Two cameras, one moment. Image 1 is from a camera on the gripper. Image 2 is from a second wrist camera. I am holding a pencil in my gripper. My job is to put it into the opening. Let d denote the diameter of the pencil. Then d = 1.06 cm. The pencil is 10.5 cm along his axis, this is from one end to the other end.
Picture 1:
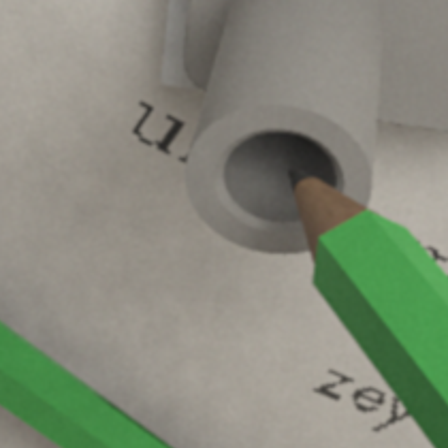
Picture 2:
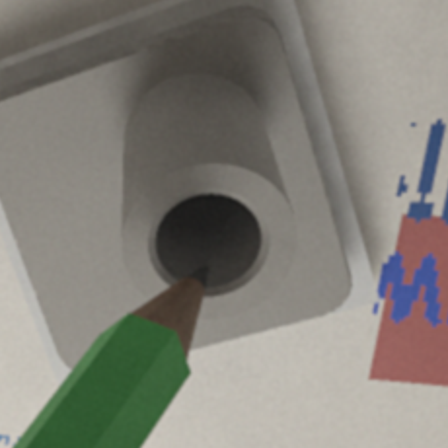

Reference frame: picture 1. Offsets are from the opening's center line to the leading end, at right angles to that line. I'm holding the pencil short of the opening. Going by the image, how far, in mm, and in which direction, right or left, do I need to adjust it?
1 mm, left

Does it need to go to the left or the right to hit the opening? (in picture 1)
left
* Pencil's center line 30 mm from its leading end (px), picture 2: (95, 421)
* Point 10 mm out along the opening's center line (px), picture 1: (270, 232)
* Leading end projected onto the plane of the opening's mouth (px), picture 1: (293, 164)
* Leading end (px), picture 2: (205, 269)
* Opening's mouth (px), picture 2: (208, 243)
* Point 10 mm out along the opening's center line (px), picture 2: (212, 276)
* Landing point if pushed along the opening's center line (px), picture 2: (204, 265)
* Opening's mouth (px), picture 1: (280, 181)

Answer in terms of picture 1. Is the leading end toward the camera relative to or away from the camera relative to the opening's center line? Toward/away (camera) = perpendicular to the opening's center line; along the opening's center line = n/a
Toward

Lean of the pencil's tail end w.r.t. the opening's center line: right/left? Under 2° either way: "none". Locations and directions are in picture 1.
Right
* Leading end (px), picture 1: (292, 171)
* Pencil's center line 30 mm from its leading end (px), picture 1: (413, 322)

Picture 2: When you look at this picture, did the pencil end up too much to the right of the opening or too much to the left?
left

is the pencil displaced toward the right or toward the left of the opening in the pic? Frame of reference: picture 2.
toward the left

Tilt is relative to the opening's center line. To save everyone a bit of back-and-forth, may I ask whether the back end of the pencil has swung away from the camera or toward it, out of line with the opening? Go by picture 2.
Away
